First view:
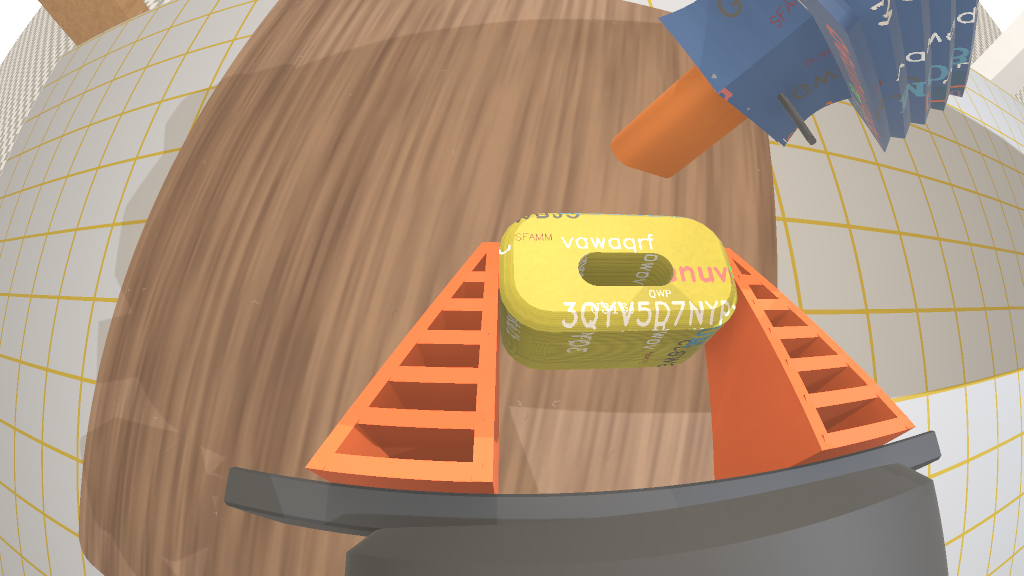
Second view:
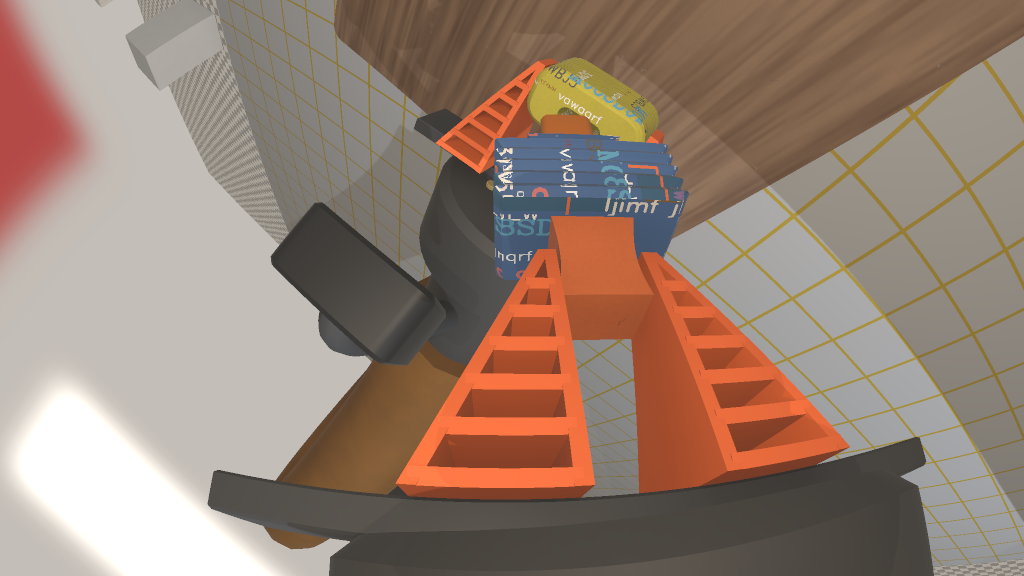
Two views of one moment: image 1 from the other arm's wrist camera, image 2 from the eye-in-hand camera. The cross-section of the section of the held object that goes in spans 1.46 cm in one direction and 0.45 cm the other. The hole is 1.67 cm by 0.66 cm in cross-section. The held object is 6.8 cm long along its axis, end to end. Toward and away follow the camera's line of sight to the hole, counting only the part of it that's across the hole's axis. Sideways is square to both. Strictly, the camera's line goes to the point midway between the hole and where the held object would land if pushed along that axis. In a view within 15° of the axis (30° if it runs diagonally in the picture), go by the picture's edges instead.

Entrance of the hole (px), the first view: (627,268)
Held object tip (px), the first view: (641,160)
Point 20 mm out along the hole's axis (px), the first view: (661,187)
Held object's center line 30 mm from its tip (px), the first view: (802,28)
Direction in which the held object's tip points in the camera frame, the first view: [-0.55, 0.43, 0.72]
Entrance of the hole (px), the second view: (578,124)
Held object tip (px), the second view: (565,121)
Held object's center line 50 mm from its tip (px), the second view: (588,246)
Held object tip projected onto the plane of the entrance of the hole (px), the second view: (587,105)
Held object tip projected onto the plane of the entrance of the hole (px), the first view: (618,231)
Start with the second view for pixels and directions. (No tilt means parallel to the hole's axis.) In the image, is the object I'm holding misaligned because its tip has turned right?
No
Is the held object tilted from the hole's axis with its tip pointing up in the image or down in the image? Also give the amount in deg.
Up, 10°
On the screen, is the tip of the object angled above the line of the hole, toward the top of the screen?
Yes
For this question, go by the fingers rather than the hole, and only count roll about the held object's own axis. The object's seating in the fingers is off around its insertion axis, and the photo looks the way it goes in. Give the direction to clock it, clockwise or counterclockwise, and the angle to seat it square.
clockwise, 2°
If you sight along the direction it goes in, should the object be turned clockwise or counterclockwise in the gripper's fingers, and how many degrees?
Clockwise, 2 degrees
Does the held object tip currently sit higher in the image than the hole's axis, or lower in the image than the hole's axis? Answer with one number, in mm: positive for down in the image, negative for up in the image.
-7.3
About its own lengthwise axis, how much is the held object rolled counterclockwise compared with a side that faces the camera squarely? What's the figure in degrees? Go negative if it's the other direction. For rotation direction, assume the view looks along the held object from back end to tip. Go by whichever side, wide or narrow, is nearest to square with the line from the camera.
-15
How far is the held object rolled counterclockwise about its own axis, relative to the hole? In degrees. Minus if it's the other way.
19
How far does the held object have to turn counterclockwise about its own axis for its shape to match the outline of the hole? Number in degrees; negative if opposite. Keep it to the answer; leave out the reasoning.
-19
